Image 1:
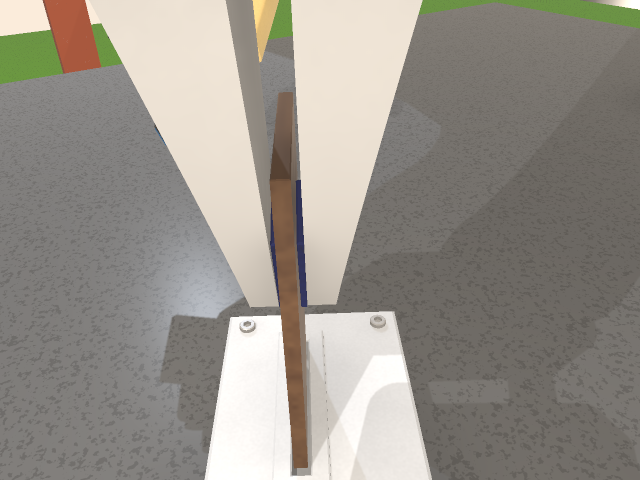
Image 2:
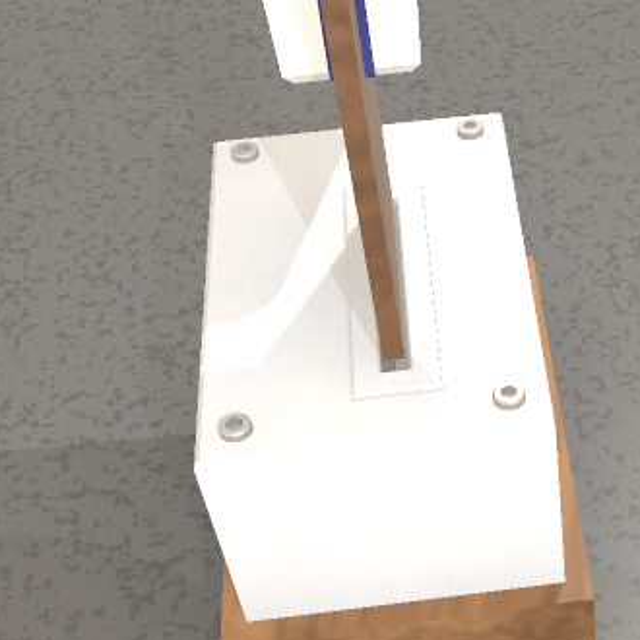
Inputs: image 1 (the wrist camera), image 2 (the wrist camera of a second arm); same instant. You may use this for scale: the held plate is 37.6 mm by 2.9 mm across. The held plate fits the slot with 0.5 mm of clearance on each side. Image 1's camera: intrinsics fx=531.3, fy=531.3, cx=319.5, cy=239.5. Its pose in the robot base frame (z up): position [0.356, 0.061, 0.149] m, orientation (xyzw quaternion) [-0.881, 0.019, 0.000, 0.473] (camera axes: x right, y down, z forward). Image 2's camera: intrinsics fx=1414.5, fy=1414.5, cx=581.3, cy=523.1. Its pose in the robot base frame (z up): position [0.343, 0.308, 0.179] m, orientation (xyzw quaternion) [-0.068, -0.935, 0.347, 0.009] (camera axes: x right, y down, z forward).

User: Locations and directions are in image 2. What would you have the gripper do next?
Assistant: It's lined up and straight, so guide it straight in.
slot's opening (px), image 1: (300, 399)
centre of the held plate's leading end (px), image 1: (300, 395)
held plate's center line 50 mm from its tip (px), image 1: (288, 212)
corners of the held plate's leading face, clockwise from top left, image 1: (295, 339), (306, 339), (308, 468), (293, 468)
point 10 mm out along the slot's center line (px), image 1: (299, 369)
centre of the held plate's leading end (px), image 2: (387, 272)
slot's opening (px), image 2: (388, 278)
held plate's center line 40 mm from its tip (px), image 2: (346, 15)
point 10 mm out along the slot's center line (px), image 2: (379, 222)
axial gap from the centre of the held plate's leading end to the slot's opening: 1 mm
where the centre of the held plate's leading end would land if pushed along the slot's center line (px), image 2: (389, 278)
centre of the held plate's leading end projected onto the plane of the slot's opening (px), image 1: (300, 399)
